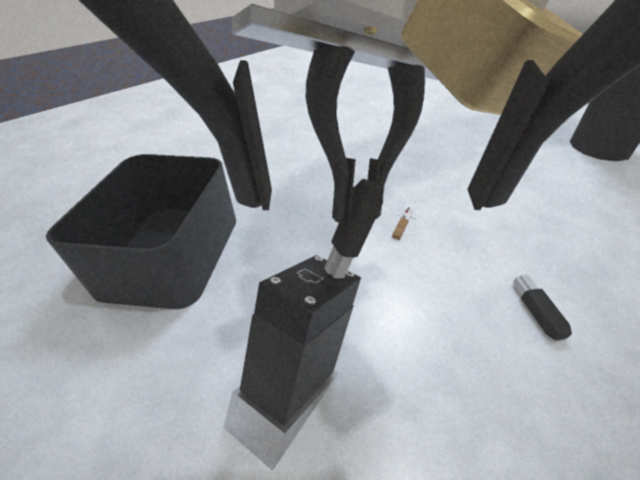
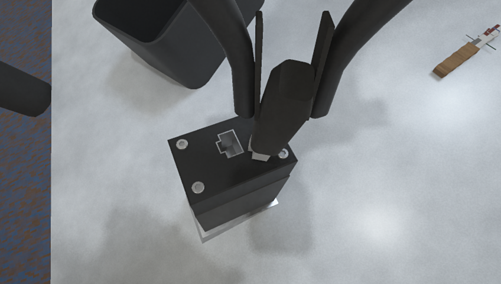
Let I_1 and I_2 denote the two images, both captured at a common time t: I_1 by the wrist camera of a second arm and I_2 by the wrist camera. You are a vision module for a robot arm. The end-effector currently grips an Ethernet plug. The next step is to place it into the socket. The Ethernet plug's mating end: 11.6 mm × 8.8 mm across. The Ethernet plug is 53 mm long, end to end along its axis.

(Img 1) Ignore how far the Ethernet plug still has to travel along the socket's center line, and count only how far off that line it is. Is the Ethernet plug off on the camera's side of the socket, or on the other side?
the other side

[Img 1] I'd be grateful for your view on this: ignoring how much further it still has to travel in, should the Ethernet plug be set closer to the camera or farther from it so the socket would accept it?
closer

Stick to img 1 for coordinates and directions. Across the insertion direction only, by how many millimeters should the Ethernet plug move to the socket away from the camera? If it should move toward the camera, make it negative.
-6 mm

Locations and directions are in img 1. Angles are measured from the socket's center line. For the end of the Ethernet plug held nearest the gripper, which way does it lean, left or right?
right

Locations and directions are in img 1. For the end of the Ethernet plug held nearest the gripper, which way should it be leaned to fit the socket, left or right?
left

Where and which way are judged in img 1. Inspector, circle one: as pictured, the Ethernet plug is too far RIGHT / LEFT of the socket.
Right

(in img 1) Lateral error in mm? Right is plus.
12 mm

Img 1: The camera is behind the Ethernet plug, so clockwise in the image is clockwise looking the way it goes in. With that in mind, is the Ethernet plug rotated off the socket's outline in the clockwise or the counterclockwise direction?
It's rotated off in the clockwise direction.

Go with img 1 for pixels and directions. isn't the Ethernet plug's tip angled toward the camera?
no

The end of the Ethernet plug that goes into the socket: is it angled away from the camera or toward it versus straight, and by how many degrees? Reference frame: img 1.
Away from the camera, 4°
